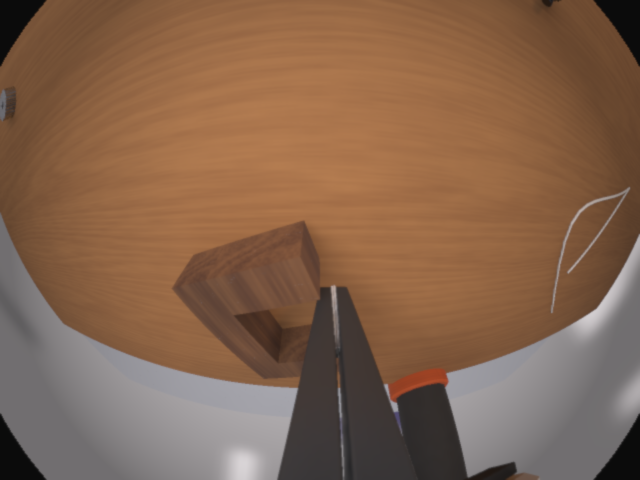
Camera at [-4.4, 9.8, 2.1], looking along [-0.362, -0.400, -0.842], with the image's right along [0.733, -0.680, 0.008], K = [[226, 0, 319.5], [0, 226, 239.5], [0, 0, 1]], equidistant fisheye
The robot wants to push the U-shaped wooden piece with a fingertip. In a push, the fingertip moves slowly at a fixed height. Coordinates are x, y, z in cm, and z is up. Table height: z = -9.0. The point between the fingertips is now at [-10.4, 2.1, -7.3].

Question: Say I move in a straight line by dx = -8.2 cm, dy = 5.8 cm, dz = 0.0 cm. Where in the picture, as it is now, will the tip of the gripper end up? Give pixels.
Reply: [190, 299]

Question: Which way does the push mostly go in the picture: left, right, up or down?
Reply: left

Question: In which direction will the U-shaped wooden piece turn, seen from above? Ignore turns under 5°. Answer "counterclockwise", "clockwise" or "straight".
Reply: counterclockwise

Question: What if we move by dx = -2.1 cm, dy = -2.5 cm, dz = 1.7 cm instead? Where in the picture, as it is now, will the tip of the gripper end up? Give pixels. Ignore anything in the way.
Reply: [334, 344]

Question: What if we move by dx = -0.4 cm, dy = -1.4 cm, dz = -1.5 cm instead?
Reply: [341, 289]

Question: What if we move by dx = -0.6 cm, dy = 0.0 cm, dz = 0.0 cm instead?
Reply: [325, 296]

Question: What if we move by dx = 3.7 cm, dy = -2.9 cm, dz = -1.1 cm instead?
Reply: [403, 273]

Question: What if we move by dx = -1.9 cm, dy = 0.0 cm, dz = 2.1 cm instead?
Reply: [309, 333]
